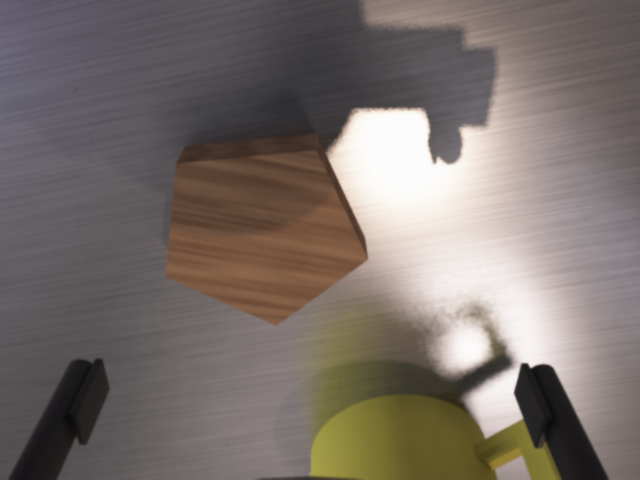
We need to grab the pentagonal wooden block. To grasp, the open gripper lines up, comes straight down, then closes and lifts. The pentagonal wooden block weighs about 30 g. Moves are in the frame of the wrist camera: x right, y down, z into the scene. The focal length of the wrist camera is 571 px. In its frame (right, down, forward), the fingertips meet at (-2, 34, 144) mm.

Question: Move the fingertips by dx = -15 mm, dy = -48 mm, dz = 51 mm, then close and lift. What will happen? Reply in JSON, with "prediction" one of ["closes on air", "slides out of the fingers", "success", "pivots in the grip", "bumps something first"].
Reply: {"prediction": "success"}

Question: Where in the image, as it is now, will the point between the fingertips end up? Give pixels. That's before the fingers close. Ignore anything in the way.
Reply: (270, 198)

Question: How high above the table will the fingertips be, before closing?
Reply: 6 mm

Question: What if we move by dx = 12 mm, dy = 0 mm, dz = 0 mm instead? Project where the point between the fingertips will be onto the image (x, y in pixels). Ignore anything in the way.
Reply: (360, 375)

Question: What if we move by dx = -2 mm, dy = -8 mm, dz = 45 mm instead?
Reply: (307, 320)
